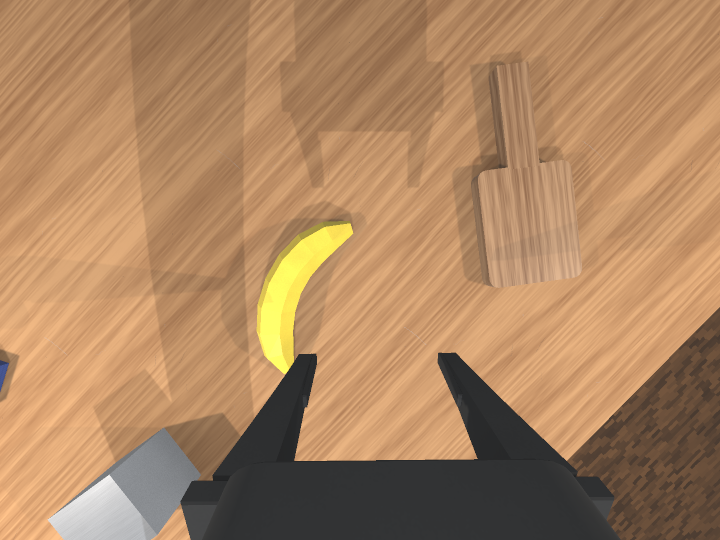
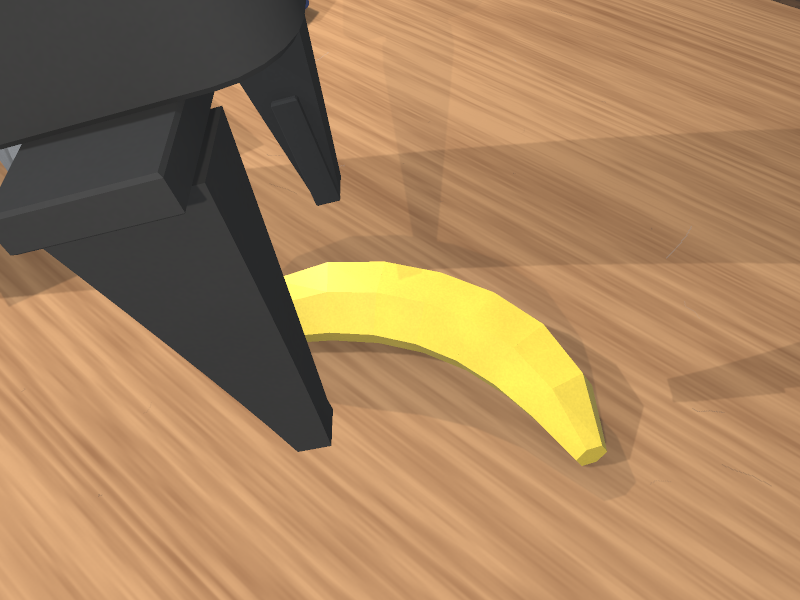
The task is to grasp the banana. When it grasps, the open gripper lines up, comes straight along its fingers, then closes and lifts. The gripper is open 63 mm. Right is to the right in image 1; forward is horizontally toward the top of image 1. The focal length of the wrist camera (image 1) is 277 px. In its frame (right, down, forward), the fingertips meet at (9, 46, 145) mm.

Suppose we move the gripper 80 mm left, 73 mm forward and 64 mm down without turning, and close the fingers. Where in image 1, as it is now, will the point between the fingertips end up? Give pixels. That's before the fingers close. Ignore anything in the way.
(263, 230)

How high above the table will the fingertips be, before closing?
35 mm

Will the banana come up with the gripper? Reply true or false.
false
